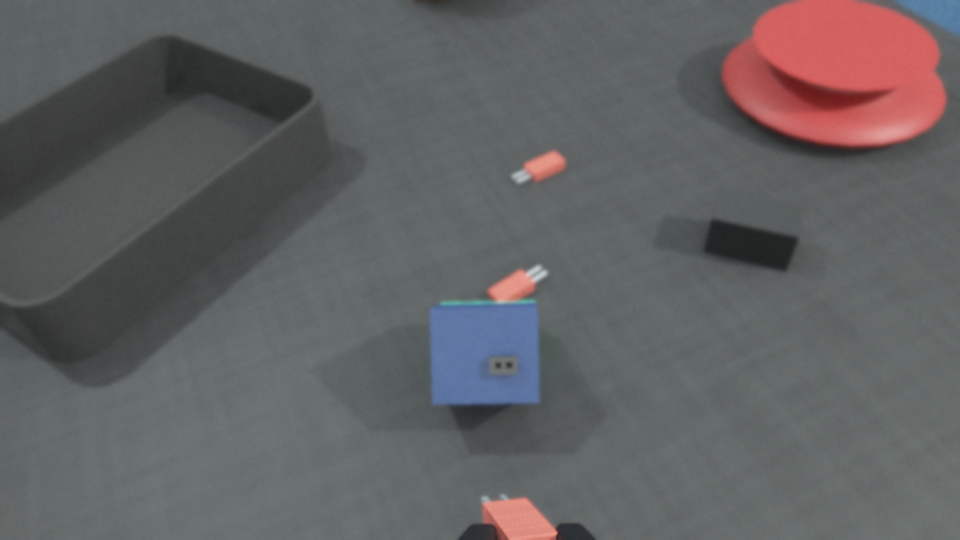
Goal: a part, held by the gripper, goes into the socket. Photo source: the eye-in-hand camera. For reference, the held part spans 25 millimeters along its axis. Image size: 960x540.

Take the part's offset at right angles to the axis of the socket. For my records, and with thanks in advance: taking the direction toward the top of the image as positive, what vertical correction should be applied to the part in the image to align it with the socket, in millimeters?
+13 mm

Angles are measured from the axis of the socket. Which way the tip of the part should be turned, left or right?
It should be turned to the right.

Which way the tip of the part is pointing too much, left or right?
It points too much to the left.

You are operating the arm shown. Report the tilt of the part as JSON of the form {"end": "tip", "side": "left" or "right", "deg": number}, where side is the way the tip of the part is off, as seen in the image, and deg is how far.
{"end": "tip", "side": "left", "deg": 17}
